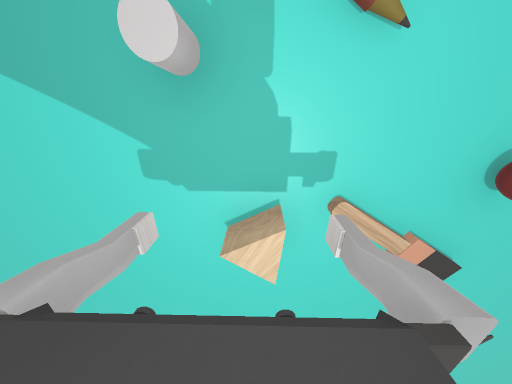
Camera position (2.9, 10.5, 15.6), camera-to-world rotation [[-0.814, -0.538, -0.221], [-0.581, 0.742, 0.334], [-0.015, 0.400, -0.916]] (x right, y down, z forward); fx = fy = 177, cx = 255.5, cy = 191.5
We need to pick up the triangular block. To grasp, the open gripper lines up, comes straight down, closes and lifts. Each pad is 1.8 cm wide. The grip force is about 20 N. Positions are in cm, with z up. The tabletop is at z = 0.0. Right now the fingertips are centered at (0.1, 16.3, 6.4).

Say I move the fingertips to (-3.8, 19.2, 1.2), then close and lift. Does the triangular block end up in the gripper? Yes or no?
Yes

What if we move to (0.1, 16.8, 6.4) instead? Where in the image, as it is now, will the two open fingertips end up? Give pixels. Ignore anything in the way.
(153, 230) and (321, 232)

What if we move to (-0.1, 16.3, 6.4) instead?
(159, 227) and (328, 229)
